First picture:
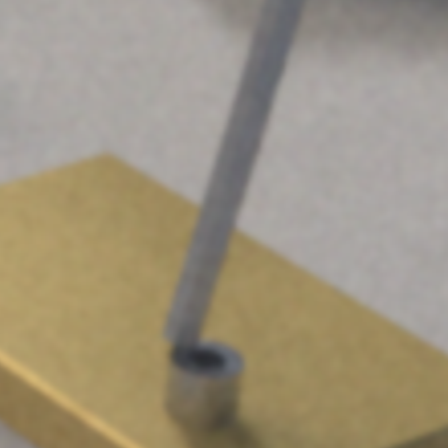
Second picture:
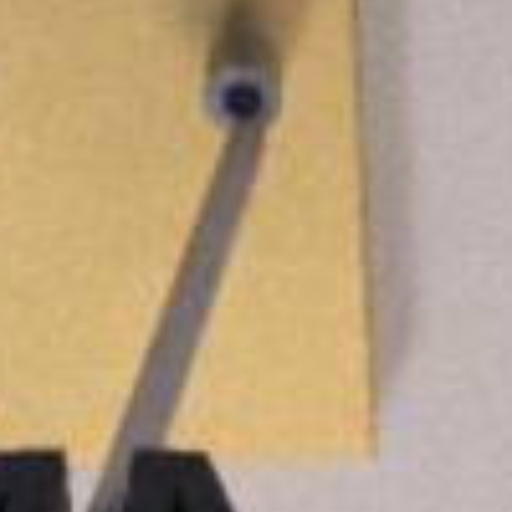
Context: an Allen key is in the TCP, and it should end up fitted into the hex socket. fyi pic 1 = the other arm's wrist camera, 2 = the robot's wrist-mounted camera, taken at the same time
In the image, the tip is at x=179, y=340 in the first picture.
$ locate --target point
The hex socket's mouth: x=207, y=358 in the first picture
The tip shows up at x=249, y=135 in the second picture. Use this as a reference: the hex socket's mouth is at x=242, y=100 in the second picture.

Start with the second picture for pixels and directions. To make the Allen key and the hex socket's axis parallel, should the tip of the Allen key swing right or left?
left
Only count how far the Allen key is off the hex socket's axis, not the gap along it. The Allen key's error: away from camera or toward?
Away from the camera.
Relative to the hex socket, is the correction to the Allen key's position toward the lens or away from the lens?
Toward the lens
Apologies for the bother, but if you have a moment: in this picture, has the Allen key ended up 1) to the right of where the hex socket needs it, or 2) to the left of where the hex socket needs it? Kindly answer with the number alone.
1
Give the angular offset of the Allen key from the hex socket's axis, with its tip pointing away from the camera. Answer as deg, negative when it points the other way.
5.7
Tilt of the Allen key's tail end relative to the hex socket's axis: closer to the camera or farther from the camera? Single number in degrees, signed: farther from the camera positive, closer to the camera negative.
-5.7
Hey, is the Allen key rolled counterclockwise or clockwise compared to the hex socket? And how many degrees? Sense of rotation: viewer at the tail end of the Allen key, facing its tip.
Can't tell exactly from this view: probably between 27.0° clockwise and 5.0° counterclockwise. A closer look or another angle would help.
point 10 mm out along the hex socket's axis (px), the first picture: x=221, y=244
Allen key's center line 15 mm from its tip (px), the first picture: x=230, y=175
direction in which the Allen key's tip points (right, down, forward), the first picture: [-0.16, 0.89, 0.43]
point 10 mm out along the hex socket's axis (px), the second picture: x=235, y=174
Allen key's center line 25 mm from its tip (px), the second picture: x=191, y=296
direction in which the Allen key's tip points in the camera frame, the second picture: [0.10, -0.54, 0.84]
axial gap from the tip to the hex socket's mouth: 0.3 mm
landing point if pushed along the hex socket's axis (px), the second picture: x=249, y=132
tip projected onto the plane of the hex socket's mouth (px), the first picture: x=179, y=344
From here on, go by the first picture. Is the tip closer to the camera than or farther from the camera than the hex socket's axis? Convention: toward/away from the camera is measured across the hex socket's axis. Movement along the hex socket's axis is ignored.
farther
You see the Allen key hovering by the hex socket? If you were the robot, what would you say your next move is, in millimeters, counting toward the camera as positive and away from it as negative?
+1.6 mm
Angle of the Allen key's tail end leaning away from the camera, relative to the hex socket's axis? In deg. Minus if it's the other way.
-0.4
